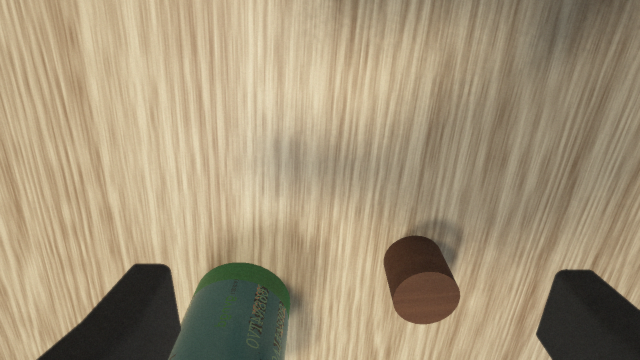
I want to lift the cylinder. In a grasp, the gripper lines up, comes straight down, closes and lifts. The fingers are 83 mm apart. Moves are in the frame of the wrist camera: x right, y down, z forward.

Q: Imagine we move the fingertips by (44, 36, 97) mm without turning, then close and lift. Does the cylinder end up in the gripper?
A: No.
